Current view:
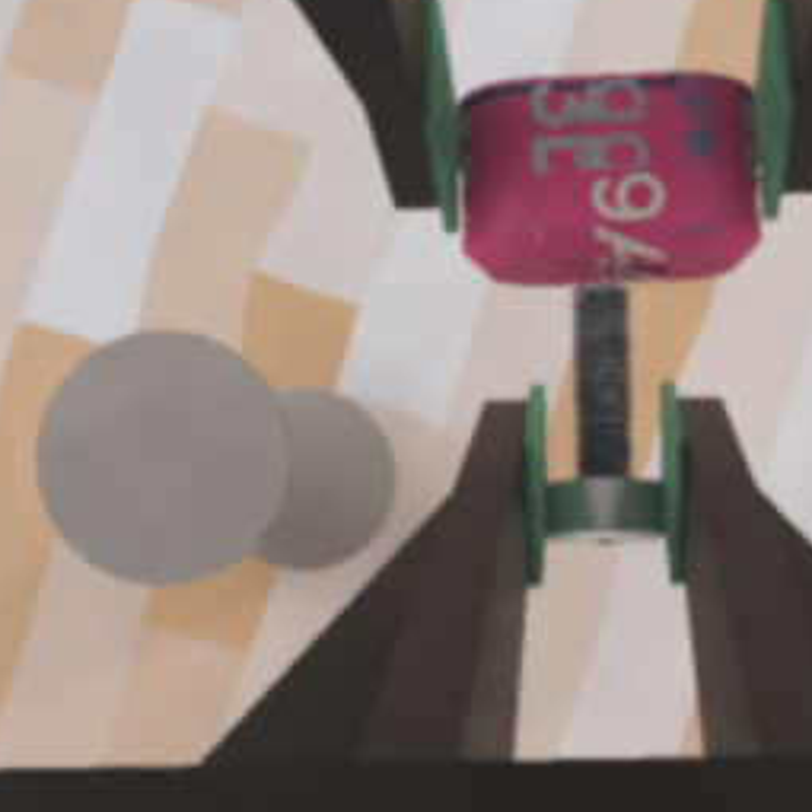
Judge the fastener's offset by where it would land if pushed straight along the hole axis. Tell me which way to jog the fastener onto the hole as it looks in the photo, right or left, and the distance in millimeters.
Right, 3.5 millimeters
